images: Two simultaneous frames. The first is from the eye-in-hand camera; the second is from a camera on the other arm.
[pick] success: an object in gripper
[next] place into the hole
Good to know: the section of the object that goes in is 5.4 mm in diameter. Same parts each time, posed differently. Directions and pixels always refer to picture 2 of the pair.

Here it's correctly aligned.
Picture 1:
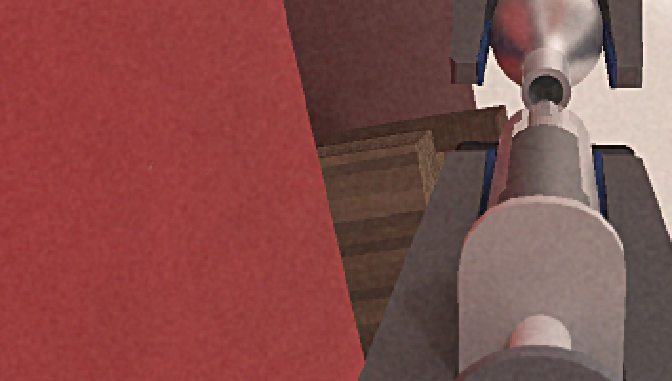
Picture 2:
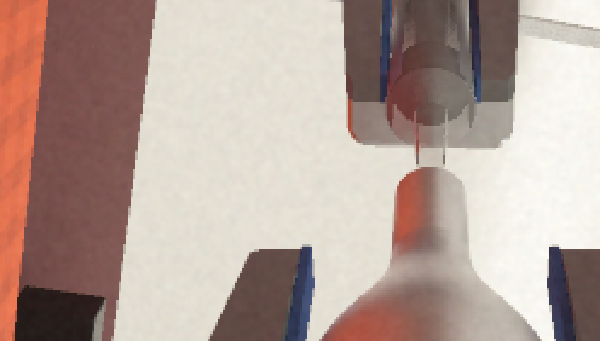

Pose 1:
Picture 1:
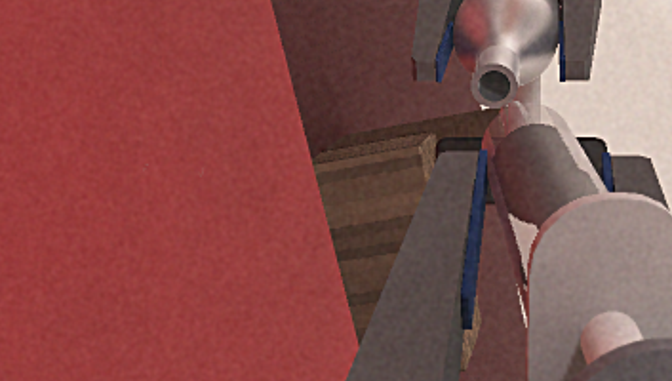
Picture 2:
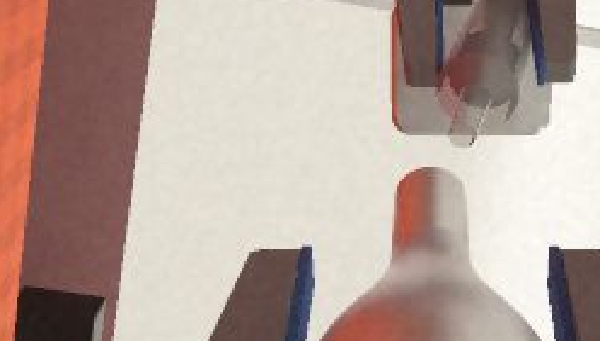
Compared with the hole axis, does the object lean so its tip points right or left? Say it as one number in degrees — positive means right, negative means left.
-10
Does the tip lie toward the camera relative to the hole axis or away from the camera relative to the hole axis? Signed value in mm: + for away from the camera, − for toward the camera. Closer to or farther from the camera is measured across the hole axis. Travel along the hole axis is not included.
3.2
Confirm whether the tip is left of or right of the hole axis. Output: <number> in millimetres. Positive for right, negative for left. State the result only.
4.8
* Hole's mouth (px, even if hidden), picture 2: [430, 198]
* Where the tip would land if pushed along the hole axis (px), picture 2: [466, 218]

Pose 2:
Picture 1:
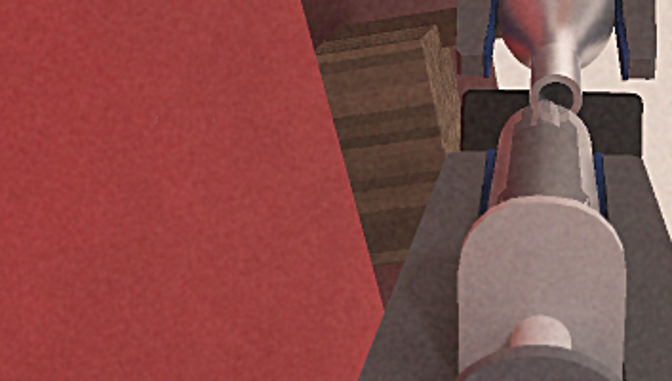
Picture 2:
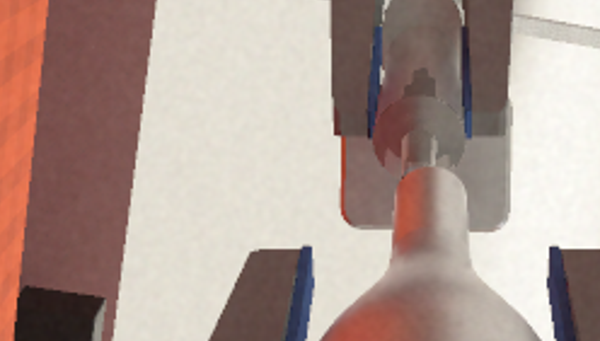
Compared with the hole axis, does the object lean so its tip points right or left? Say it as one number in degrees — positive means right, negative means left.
0
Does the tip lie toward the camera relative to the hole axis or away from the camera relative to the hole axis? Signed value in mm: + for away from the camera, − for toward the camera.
0.1
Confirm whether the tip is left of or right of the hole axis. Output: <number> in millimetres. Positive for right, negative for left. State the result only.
-1.8
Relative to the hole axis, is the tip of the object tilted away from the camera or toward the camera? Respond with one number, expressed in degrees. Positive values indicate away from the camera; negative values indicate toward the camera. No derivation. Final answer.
-8
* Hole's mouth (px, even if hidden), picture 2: [430, 198]
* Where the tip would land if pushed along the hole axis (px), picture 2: [417, 198]

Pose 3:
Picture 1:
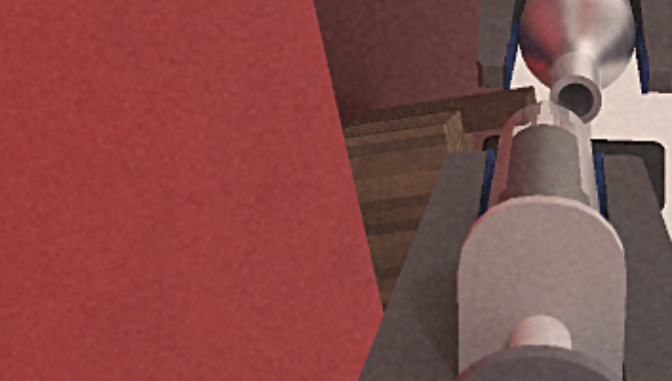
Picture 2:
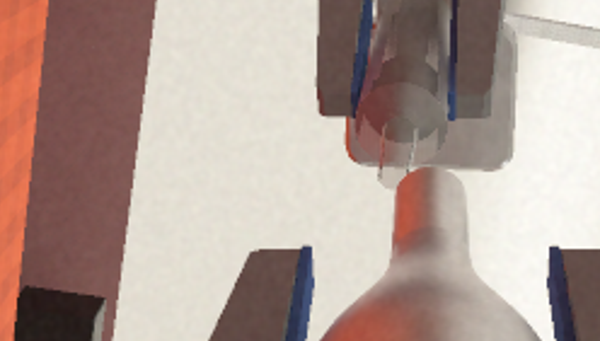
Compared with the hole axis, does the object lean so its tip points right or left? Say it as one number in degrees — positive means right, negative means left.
-2
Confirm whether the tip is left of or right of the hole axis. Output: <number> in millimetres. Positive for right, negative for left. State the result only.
-5.2
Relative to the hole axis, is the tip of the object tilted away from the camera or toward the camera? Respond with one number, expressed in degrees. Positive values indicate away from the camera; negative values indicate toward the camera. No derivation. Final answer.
-1
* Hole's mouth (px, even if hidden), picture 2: [430, 198]
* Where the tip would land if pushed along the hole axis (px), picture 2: [392, 197]

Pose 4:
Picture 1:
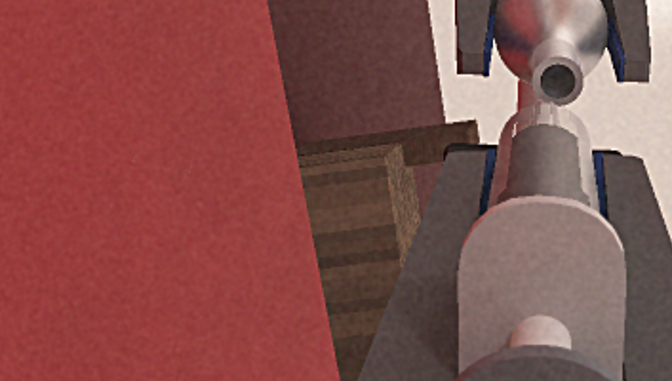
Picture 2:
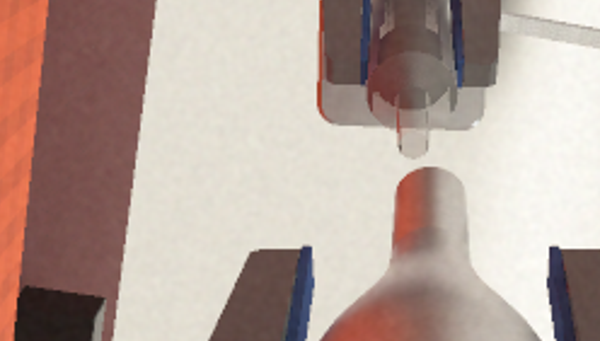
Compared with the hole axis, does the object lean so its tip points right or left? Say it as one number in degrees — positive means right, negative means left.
2
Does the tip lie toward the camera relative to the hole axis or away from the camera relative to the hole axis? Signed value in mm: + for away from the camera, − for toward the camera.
-2.7
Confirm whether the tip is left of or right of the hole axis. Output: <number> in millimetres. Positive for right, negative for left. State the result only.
-2.5
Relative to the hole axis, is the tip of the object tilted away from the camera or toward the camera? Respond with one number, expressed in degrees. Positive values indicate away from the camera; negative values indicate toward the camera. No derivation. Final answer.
1
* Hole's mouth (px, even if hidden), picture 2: [430, 198]
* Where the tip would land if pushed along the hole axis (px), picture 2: [412, 180]
